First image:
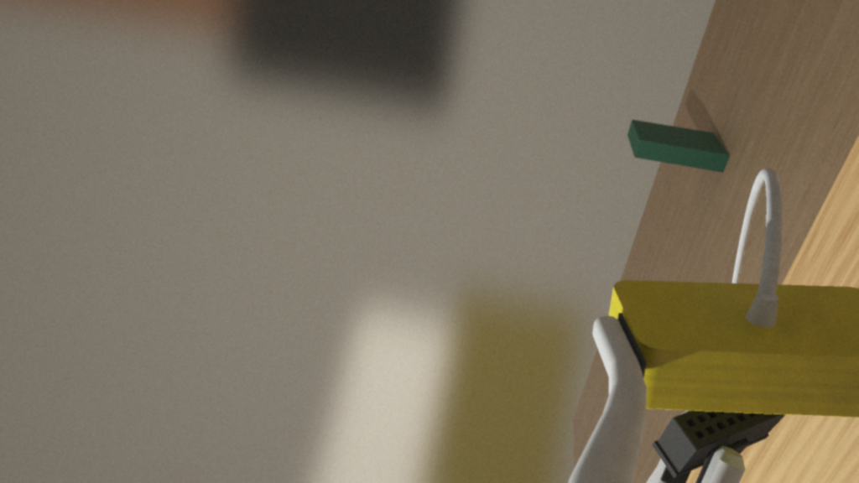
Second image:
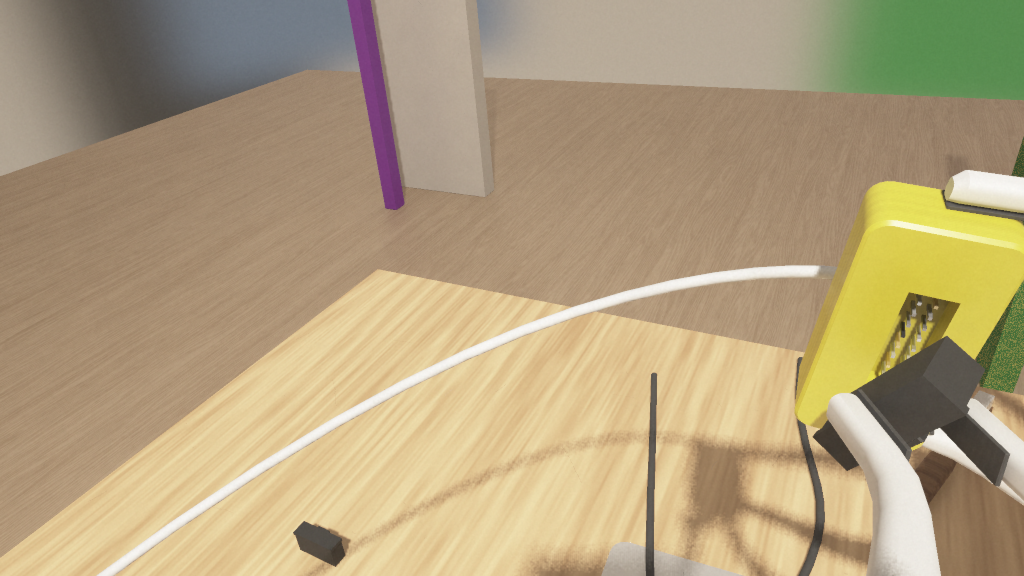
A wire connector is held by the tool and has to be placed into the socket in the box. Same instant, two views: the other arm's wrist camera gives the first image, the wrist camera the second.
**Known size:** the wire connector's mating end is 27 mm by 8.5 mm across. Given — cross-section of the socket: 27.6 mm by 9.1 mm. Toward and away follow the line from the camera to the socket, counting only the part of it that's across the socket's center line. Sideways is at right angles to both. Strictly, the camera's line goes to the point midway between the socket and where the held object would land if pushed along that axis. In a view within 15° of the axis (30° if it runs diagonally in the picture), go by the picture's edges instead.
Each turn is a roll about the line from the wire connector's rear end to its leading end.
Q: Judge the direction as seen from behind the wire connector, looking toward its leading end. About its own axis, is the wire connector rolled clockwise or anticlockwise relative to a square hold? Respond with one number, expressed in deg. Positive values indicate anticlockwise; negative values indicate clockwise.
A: -25

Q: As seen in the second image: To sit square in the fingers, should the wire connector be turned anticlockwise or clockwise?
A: Anticlockwise

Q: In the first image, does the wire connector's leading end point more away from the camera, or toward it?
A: Toward
